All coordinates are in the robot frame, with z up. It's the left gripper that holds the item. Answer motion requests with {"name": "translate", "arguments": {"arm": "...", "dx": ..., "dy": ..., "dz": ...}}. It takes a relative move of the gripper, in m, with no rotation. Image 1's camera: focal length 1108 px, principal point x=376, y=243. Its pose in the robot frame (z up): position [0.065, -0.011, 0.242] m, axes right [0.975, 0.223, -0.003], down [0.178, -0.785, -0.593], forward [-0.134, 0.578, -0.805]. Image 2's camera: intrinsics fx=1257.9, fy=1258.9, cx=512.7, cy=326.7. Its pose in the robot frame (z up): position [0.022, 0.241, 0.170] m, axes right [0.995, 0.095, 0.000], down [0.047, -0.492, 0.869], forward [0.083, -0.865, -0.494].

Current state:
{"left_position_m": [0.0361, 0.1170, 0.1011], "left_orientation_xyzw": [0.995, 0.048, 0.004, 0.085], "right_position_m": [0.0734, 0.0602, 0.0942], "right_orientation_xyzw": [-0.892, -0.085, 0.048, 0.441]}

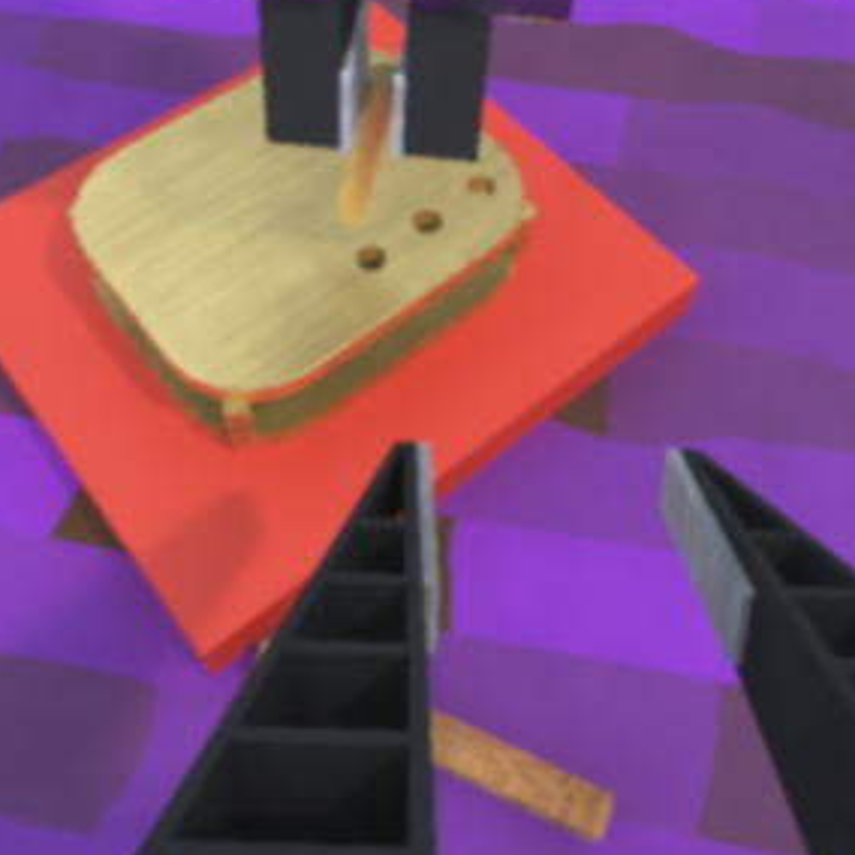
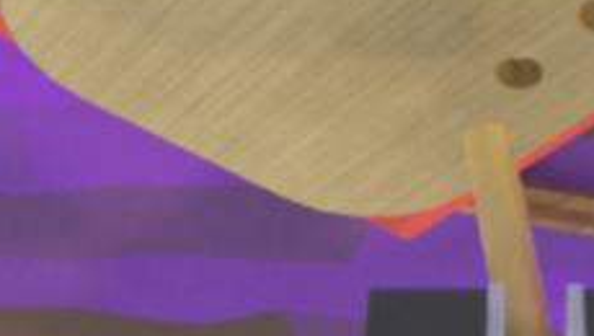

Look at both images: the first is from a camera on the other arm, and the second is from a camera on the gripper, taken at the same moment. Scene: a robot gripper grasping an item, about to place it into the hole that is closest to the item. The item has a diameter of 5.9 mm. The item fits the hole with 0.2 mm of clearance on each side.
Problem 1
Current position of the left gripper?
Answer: [0.0361, 0.1170, 0.1011]

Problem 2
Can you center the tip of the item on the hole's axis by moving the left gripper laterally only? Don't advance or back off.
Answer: {"name": "translate", "arguments": {"arm": "left", "dx": 0.0042, "dy": -0.0014, "dz": 0.0000}}

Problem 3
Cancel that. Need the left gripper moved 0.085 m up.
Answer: {"name": "translate", "arguments": {"arm": "left", "dx": 0.0000, "dy": 0.0000, "dz": 0.0850}}
